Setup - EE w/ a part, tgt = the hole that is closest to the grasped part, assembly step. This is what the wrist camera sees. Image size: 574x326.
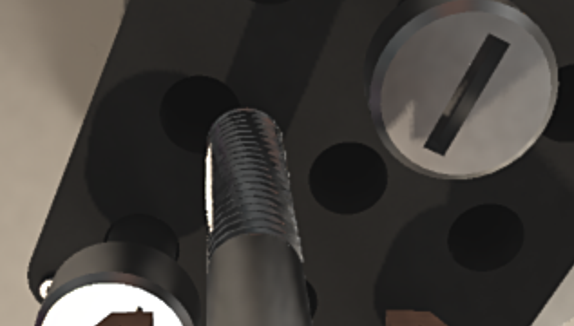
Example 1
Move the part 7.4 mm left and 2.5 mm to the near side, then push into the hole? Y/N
No. Tilt the part's back end 4° left and 3° to the near side, pivoting on its tip. Then make that move, and slide it straight in.
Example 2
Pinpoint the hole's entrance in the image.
[200, 115]
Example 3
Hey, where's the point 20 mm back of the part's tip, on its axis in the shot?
[249, 202]
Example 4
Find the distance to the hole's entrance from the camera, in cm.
13.9 cm
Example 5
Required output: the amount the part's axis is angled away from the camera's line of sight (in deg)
25
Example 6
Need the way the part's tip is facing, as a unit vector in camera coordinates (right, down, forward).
[-0.06, -0.52, 0.85]
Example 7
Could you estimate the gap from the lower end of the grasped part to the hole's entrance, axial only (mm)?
1.5
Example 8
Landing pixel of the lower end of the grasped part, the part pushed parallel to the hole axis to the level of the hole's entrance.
[245, 137]
